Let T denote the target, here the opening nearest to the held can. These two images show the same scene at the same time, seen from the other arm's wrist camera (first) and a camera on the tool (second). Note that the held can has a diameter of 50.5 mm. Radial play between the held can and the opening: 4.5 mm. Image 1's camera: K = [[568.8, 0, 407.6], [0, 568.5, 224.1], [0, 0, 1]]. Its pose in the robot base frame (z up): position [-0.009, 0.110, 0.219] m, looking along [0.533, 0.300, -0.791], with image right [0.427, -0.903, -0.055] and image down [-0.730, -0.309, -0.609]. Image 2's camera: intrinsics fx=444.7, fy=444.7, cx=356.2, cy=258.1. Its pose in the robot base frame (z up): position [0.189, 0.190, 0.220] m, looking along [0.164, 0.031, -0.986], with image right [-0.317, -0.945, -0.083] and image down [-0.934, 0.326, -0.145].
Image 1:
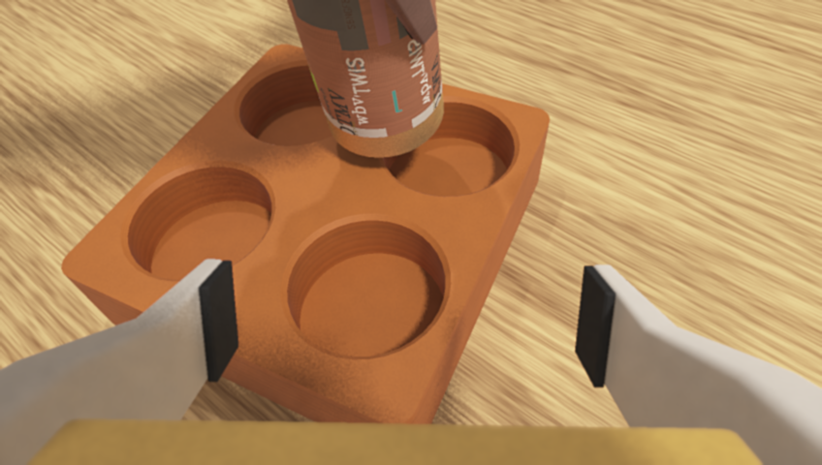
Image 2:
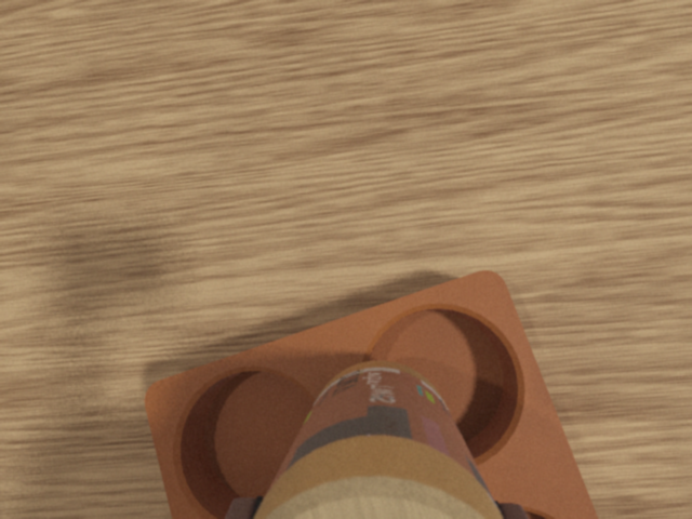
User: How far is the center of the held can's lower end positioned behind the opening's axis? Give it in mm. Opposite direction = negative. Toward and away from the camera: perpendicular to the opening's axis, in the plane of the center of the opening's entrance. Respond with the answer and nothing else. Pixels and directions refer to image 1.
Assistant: 6.6
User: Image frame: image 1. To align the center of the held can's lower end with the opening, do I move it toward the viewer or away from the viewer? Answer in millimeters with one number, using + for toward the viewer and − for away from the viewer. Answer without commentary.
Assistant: 6.6
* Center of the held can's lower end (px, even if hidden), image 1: (386, 114)
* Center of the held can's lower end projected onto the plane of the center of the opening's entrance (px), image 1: (388, 135)
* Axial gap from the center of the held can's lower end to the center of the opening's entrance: 12.5 mm
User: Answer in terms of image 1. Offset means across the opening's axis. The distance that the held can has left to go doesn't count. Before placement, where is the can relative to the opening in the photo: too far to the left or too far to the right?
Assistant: It's too far to the left.
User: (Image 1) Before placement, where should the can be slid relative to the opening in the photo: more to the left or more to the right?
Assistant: It should be slid more to the right.
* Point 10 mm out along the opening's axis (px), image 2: (443, 389)
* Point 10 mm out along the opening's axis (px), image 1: (447, 125)
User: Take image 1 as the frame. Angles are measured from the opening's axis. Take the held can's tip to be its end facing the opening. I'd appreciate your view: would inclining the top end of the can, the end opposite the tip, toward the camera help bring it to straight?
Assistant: No
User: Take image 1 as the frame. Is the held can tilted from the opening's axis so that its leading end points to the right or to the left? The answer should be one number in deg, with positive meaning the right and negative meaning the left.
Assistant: 3
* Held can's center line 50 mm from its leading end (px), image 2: (379, 500)
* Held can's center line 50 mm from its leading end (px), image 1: (366, 19)
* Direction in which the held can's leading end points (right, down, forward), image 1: [0.11, 0.53, 0.84]
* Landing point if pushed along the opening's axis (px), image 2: (380, 422)
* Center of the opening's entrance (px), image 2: (440, 385)
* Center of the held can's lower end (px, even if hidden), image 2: (379, 430)
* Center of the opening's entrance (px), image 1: (447, 142)
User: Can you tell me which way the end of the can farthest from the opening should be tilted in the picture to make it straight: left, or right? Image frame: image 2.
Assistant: Left
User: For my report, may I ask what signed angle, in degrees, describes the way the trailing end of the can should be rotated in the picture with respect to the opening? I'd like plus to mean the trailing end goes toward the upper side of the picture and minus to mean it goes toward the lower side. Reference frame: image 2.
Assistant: +6°
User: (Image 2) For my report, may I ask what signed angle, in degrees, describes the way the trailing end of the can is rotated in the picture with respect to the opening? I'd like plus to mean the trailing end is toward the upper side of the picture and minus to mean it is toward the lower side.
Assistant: -6°
